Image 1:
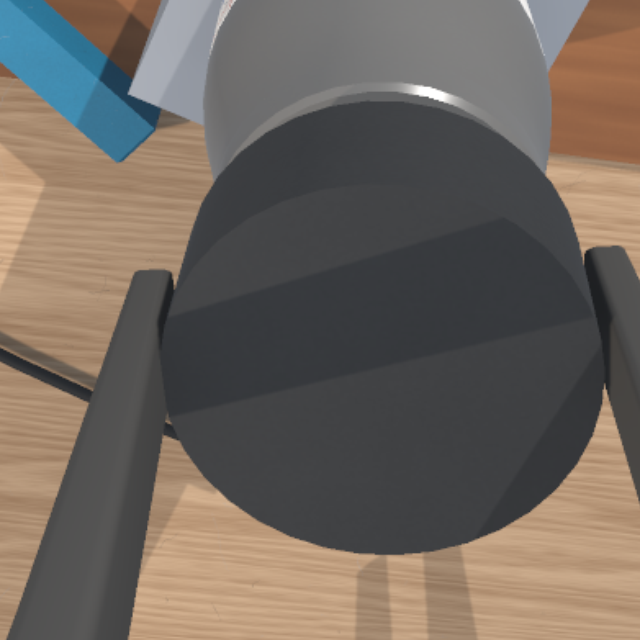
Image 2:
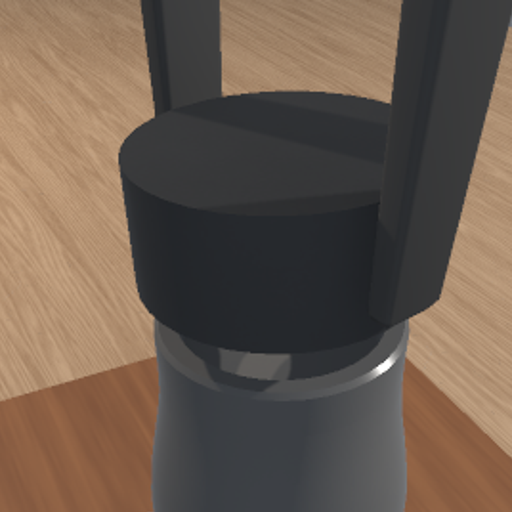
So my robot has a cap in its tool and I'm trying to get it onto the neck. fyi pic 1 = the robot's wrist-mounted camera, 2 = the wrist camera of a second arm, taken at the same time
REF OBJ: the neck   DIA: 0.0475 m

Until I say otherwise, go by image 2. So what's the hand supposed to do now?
It's lined up and straight, so guide it straight on.
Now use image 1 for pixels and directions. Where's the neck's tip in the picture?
(381, 244)
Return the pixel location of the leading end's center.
(382, 279)
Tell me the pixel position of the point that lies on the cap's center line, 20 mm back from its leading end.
(379, 369)
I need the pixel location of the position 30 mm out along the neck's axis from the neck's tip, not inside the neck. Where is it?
(386, 375)
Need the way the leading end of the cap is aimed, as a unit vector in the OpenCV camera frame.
[0.07, -0.39, 0.92]
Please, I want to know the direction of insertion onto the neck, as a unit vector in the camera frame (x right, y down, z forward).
[0.04, -0.40, 0.92]
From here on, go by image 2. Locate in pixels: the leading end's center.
(281, 272)
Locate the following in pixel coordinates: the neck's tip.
(280, 315)
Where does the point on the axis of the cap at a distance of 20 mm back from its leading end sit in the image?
(280, 159)
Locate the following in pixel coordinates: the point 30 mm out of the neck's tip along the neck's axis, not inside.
(283, 153)
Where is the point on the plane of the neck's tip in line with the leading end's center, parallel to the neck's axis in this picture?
(280, 315)
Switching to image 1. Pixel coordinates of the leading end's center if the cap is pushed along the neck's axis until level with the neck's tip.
(381, 244)
